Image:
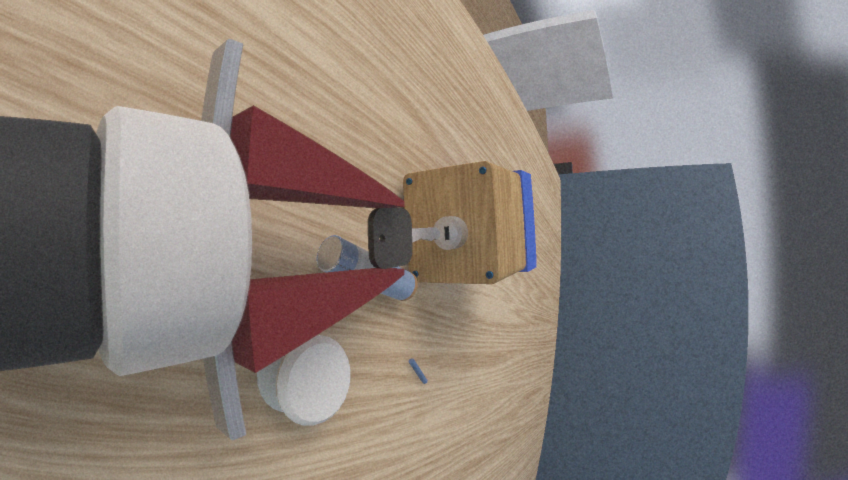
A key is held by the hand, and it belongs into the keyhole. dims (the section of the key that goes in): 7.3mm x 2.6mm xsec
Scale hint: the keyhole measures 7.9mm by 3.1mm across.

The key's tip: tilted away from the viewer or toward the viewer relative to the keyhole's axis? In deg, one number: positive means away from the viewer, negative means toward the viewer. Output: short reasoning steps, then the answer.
If it were straight, the key would be seen about 30° from end-on
It's seen about 33° from end-on
Its rear end leans 33 - 30 = 3° away from the viewer, so its tip points toward the viewer
Final answer: -3
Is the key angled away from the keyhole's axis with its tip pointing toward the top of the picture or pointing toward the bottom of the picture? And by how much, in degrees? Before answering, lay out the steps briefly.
Tip at [438, 233]
50 mm back along its center line: [375, 239]
If it were straight, that would be at [380, 239]
The difference has a component of 0.8 px toward the top of the picture
At about 2.3 px/mm, that's 0.8 / 2.3 = 0.3 mm
Its rear end leans asin(0.3 / 50) = 0° that way
Final answer: 0°
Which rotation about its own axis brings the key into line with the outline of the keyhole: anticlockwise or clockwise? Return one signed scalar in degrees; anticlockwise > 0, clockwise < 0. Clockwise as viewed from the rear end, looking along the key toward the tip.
+2
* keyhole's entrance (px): [446, 233]
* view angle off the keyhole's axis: 29°
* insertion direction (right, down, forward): [0.56, -0.07, 0.83]
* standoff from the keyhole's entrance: 6.7 mm
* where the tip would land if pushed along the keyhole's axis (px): [443, 233]
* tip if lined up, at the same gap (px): [441, 233]
